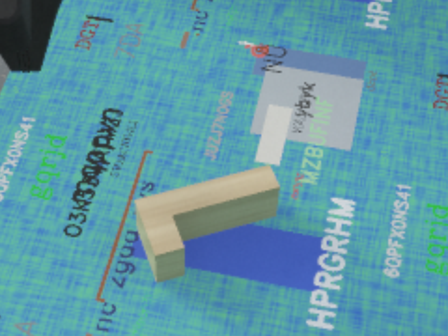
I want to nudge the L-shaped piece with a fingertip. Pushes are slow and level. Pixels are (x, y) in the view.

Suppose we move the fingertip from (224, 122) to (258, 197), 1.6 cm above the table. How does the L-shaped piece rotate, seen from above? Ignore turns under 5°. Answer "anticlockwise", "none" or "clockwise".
clockwise
